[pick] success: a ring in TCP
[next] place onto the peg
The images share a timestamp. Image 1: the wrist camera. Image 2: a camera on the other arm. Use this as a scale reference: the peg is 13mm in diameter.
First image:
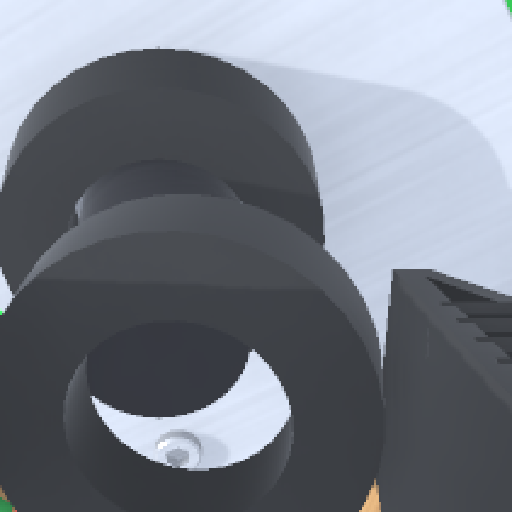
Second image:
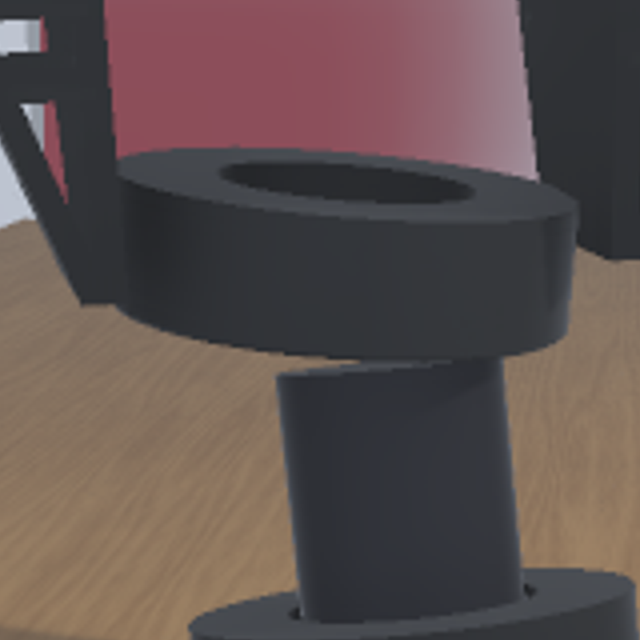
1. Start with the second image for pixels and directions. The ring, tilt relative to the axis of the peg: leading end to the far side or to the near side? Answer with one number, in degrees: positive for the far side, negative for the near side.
+10
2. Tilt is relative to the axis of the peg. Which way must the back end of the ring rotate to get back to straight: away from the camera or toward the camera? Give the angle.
Away from the camera, 10°
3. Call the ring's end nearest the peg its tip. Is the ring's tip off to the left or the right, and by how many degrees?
The left, 9°
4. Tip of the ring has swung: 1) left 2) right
1
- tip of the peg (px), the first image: (157, 346)
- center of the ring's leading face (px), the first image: (191, 376)
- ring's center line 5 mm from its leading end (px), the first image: (181, 410)
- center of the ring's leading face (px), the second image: (341, 313)
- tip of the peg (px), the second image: (389, 364)
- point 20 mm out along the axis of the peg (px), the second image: (352, 3)
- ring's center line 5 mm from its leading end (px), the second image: (345, 225)
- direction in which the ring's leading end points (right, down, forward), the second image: [-0.09, 0.94, 0.32]
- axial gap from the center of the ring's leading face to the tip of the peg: 3.1 mm
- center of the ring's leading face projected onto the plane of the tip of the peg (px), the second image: (346, 368)
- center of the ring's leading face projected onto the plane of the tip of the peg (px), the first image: (191, 350)
